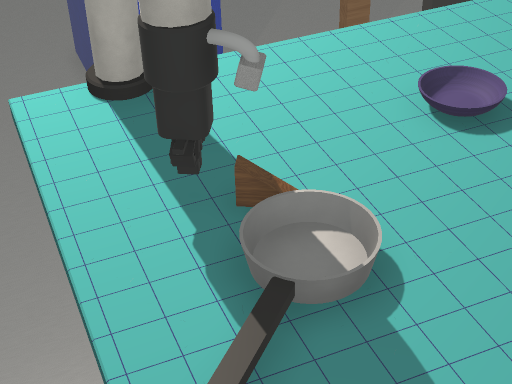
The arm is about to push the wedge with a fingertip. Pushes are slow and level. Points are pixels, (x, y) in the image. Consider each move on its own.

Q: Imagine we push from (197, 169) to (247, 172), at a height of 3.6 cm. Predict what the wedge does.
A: It slides along with almost no turn.

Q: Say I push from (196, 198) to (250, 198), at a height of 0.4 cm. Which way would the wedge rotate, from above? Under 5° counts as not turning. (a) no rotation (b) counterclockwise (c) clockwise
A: a

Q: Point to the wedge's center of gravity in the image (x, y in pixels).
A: (261, 188)
